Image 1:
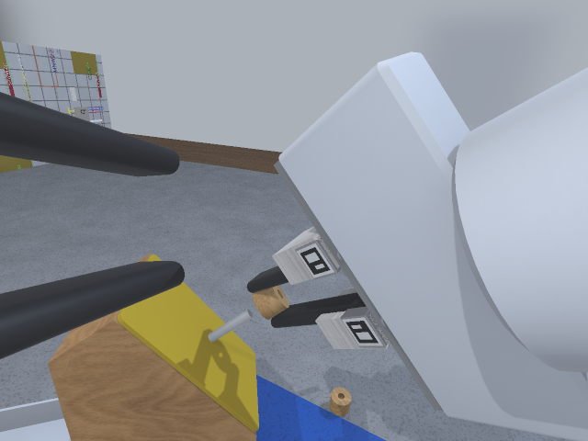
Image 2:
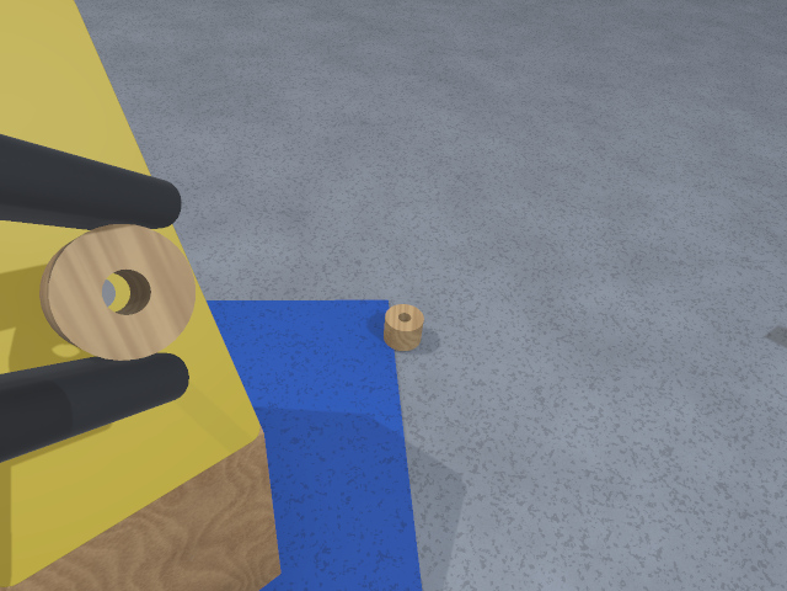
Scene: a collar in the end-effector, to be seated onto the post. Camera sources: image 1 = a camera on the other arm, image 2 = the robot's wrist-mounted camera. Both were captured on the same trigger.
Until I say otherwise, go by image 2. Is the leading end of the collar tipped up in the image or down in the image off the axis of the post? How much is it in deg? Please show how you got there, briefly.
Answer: Leading end at (108, 292)
10 mm back along its center line: (119, 292)
If it were straight, that would be at (119, 292)
The difference has a component of 0.0 px up in the image
At about 6.25 px/mm, that's 0.0 / 6.25 = 0.0 mm
Its back end leans asin(0.0 / 10) = 0° that way
Answer: 0°
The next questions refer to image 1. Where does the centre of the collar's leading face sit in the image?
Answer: (261, 305)
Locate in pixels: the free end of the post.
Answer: (250, 313)
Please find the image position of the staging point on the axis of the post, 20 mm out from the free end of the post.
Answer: (274, 297)
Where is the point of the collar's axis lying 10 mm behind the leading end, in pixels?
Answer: (273, 298)
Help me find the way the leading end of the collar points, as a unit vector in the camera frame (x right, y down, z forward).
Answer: [-0.83, 0.55, 0.09]
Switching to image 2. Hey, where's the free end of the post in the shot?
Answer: (97, 293)
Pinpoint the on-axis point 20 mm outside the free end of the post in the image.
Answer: (118, 292)
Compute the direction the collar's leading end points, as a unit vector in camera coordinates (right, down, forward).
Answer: [-0.57, 0.00, 0.82]
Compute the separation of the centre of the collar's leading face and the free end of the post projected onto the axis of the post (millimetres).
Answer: 9.2
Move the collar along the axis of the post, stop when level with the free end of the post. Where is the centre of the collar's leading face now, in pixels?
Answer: (99, 293)
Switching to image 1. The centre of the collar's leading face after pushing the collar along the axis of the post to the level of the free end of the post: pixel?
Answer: (250, 313)
